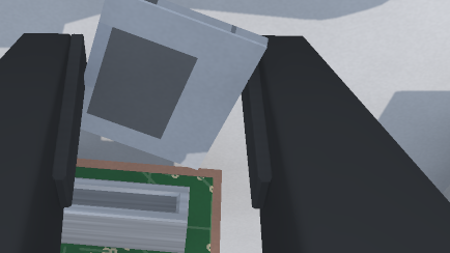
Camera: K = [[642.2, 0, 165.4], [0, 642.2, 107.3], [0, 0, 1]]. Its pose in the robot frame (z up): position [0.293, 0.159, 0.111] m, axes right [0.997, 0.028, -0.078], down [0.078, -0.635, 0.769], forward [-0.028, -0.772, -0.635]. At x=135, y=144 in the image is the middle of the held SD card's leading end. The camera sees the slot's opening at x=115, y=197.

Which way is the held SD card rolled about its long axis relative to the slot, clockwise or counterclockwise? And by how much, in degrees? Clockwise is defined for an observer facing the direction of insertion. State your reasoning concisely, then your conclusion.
Across its leading end, its midline runs from x=71, y=121 to x=198, y=166
Matched to the slot, that would run from x=69, y=128 to x=199, y=159
So it's rolled about 8° clockwise
Answer: Clockwise, 8°
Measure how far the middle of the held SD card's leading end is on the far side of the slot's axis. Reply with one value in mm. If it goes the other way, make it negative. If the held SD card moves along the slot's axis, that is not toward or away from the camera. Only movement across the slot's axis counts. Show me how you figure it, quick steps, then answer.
Leading end at x=135, y=144, slot at x=115, y=197
Gap along the axis ≈ 23.3 mm
Pushed straight in, it lands at x=136, y=210
Its miss has a component of 14.1 px towards the camera
Scale that way ≈ 4.17 px/mm
Offset = 14.1 / 4.17 = 3.4 mm
Answer: -3.4
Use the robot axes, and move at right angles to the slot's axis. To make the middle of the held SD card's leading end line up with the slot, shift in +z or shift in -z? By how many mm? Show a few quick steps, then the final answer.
Move right ≈ -4.2 mm, along [0.99, 0.00, -0.15]
Move away from the camera ≈ 3.4 mm, along [-0.15, 0.00, -0.99]
z: -4.2 × -0.15 + 3.4 × -0.99 = -2.7 mm
Answer: -z, 2.7 mm
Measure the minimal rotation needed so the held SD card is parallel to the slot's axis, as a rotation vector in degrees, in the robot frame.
[2, 0, 14]
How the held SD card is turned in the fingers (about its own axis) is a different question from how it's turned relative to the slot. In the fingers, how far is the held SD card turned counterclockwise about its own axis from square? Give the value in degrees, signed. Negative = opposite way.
-12
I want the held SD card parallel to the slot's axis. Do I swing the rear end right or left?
Left
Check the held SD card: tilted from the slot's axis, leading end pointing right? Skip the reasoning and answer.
No
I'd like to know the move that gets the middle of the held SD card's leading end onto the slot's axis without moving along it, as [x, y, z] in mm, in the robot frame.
[-4.7, 0.0, -2.7]
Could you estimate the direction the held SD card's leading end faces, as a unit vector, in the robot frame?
[-0.25, -0.97, 0.04]
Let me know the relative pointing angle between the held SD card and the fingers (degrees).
91°
